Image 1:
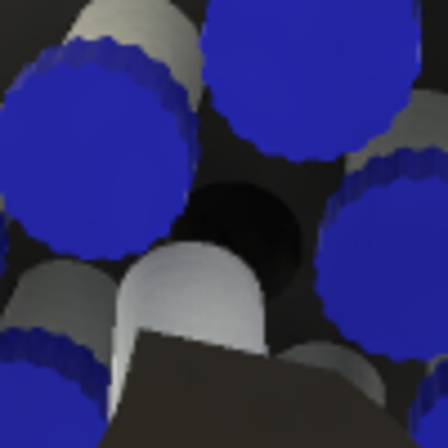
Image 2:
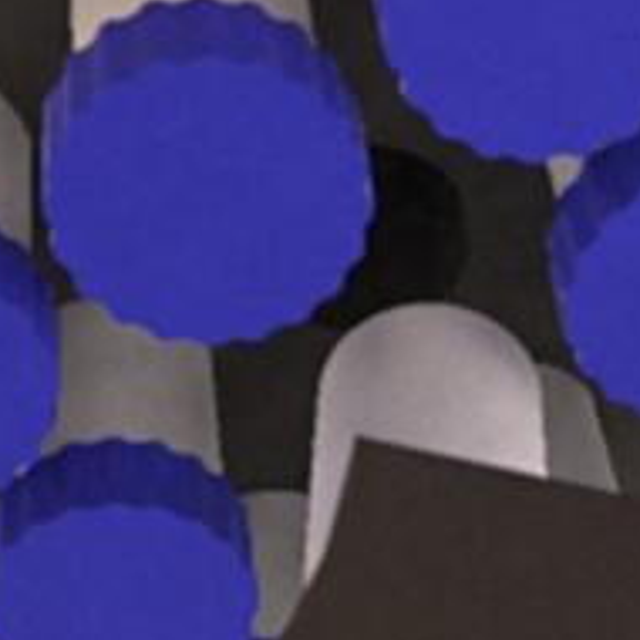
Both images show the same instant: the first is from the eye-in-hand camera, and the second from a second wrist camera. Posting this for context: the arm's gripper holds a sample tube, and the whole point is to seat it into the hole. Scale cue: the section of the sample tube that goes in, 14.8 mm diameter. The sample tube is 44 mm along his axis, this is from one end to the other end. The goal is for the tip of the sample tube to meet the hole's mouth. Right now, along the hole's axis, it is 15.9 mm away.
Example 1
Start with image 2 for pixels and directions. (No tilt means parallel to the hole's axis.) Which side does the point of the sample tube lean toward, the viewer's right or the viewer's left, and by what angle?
The viewer's right, 7°
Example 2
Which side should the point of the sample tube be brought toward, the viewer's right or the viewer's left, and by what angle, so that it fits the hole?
The viewer's left, 7°
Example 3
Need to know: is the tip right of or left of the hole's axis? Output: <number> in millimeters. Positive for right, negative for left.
3
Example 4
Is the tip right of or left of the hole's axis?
right
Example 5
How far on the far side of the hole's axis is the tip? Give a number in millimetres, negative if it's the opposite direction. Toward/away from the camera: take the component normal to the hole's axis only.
2
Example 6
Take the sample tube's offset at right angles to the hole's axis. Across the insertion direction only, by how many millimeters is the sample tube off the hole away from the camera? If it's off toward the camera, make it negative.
+2 mm
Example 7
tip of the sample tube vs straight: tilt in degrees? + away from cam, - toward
+5°
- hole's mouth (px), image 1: (234, 246)
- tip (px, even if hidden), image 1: (190, 301)
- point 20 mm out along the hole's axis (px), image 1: (212, 336)
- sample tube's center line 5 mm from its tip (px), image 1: (190, 329)
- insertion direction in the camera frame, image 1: [0.13, -0.64, 0.76]
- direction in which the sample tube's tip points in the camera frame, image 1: [0.00, -0.70, 0.71]
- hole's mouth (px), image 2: (364, 242)
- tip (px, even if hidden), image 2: (430, 394)
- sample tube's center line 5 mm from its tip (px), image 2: (429, 436)
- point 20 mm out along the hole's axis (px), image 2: (395, 416)
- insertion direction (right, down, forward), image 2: [-0.13, -0.75, 0.65]
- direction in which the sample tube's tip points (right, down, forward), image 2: [0.00, -0.70, 0.71]
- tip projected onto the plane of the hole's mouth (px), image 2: (403, 258)
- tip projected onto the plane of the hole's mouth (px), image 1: (209, 231)
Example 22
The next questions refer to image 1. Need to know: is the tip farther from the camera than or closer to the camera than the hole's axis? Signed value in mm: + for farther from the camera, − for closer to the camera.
-1
